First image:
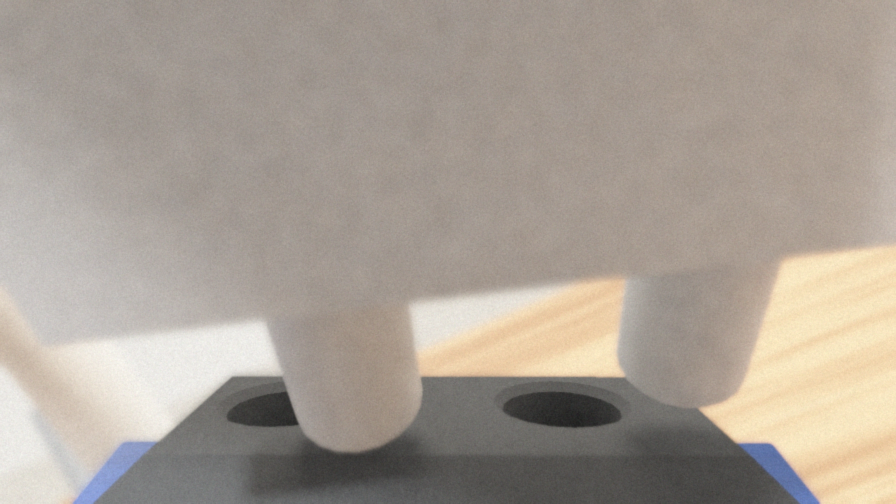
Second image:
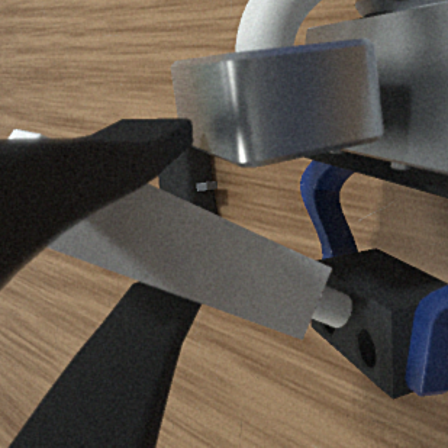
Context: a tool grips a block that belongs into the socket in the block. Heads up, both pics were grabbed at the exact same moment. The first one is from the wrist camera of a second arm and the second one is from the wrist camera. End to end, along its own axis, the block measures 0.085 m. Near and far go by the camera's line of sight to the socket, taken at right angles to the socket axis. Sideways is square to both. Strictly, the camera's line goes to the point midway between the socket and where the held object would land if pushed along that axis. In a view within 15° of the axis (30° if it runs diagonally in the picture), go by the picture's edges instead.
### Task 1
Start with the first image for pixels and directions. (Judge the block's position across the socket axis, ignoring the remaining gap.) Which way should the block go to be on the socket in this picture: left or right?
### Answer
left

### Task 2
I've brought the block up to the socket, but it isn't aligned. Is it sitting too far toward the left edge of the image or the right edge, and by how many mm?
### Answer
The right edge, 7.0 mm

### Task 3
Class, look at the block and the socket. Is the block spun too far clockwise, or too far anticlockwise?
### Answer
anticlockwise

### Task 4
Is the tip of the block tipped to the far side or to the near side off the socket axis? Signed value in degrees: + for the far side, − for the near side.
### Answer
32

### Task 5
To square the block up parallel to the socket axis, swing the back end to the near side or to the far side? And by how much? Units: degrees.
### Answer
32 degrees to the far side

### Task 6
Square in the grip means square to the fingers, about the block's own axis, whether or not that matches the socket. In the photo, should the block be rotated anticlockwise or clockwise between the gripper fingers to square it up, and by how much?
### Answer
It should be rotated 11° clockwise between the fingers.

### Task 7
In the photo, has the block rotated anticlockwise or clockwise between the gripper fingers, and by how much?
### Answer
It has rotated 11° anticlockwise between the fingers.

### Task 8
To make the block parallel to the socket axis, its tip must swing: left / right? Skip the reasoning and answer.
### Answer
Left

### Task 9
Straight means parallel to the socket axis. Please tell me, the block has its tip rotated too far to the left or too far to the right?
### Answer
Too far to the right.

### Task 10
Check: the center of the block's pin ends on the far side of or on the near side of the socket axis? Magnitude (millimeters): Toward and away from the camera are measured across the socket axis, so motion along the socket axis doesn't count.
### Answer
6.9 mm to the near side

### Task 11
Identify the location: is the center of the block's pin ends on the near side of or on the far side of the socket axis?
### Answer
Near side
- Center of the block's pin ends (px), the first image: (520, 383)
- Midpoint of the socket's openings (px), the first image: (424, 401)
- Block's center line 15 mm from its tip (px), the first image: (520, 198)
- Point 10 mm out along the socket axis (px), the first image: (424, 276)
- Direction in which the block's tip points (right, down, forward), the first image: [0.07, 0.79, 0.61]
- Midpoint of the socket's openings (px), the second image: (344, 332)
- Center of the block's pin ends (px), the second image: (319, 300)
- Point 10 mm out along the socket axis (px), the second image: (310, 341)
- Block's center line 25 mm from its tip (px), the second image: (245, 269)
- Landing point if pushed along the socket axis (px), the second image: (332, 297)
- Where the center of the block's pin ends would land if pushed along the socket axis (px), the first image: (520, 437)

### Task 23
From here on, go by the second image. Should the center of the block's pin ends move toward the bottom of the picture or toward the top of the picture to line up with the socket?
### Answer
Down

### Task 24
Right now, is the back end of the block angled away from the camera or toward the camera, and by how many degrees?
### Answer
Toward the camera, 19 degrees
